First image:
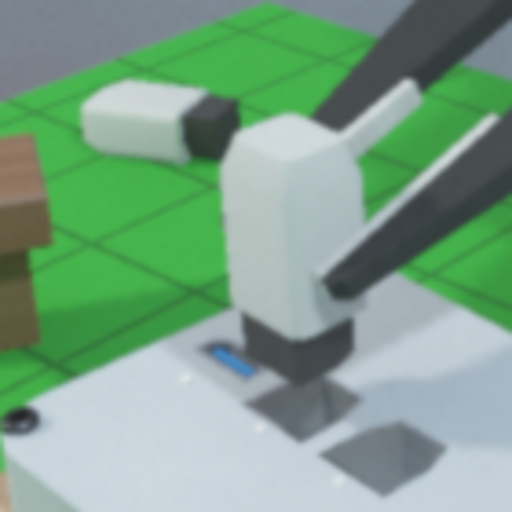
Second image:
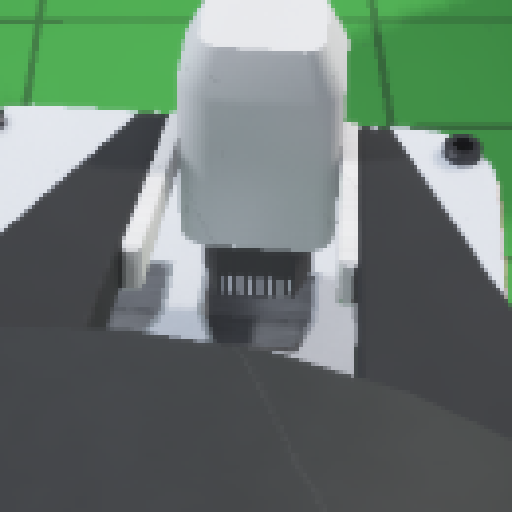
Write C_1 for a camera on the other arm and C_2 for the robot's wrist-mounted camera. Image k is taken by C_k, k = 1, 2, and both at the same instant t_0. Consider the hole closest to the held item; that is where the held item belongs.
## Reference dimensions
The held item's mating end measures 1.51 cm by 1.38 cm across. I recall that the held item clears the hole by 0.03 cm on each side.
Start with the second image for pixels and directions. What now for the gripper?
It's lined up and straight, so slide it straight in.

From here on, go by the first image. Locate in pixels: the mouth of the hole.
(307, 404)

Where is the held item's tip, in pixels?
(304, 356)

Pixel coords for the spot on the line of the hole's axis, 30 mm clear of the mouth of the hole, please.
(296, 250)

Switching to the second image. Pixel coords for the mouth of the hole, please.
(257, 307)

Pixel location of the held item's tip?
(258, 261)

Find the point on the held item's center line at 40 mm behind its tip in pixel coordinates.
(264, 28)

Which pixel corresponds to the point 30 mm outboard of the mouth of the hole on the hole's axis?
(261, 150)

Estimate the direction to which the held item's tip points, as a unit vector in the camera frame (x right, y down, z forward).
[-0.01, 0.77, 0.64]

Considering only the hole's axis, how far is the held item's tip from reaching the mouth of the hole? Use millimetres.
9.6 mm

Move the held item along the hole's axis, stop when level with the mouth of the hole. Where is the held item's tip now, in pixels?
(257, 307)

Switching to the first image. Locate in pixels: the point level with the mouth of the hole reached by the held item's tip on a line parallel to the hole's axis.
(307, 403)
